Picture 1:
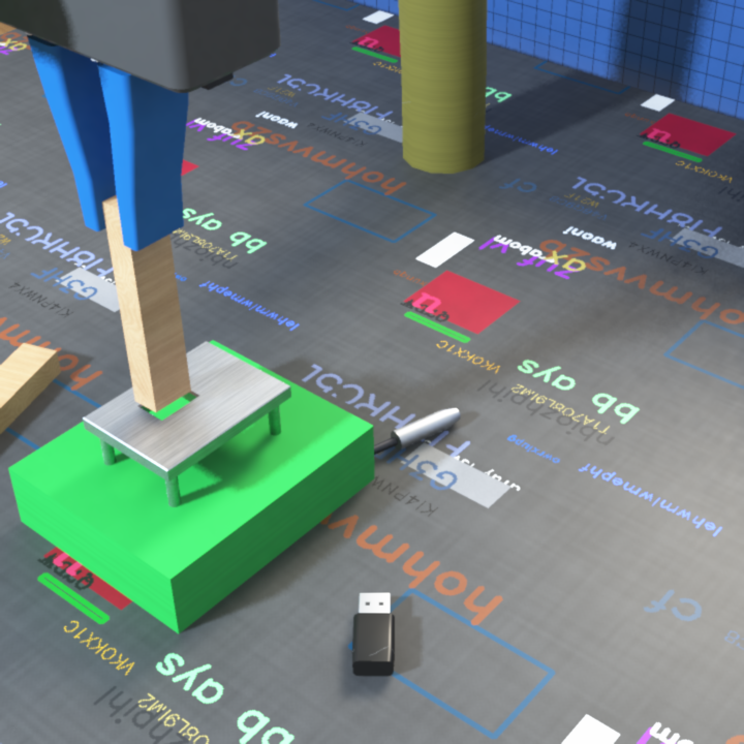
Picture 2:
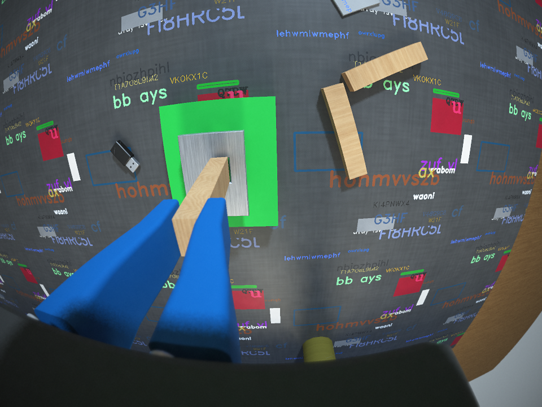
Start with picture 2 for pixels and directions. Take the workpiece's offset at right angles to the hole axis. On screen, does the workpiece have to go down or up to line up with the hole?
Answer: Down

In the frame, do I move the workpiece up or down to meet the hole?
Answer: down

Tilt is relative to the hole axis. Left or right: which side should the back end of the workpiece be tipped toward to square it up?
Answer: Left

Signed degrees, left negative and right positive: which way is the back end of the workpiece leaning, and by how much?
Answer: +2°
